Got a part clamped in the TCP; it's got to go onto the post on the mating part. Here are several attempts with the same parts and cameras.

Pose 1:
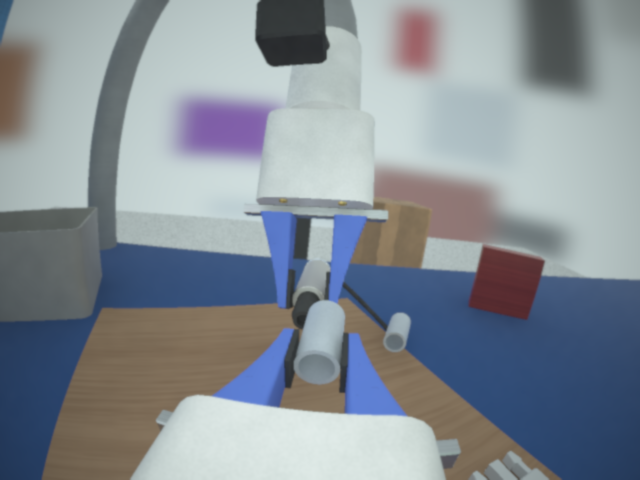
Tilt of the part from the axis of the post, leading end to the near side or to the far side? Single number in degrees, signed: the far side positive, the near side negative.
-5
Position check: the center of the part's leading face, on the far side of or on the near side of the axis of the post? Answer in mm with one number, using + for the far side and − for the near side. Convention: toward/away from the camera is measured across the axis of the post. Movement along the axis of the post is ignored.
-8.9
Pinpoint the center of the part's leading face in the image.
x=326, y=316

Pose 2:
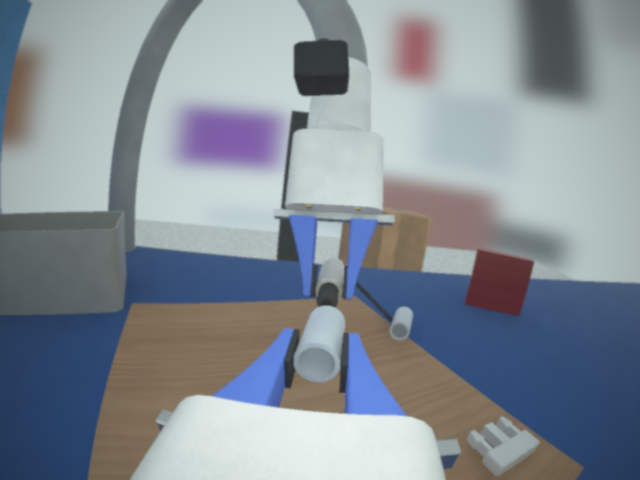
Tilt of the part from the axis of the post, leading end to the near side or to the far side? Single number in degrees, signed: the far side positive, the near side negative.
2
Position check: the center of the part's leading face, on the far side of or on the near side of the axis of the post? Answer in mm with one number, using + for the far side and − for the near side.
-9.2
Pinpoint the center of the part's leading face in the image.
x=326, y=322

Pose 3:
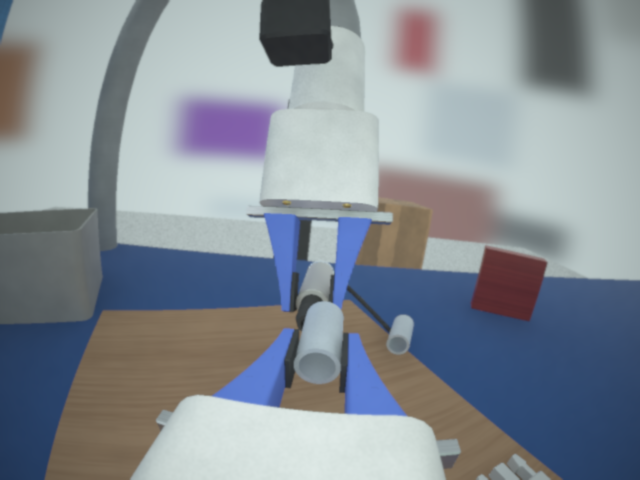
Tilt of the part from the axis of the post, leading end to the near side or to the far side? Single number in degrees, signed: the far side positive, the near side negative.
-2
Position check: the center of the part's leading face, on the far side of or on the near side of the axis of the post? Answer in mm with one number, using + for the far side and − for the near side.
-8.2
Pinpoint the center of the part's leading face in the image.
x=324, y=317
